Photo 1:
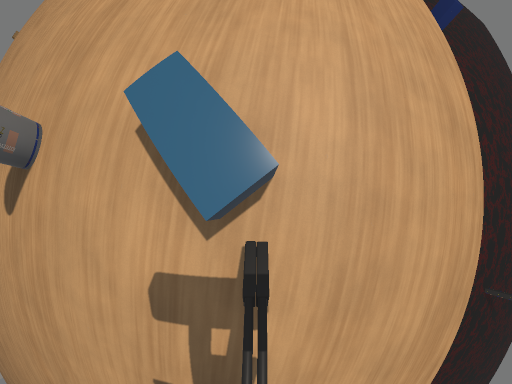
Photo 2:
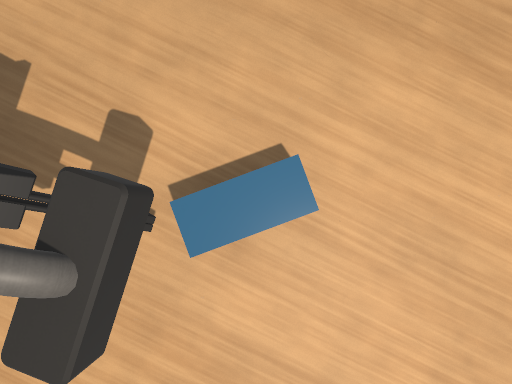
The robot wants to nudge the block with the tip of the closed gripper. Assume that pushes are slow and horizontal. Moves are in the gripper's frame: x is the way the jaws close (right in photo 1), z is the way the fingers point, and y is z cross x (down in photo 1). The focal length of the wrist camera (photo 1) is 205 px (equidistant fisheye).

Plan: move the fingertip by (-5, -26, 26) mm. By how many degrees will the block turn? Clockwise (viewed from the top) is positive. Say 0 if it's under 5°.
-8

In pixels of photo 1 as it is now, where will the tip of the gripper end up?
(248, 181)

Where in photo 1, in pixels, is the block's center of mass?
(195, 130)
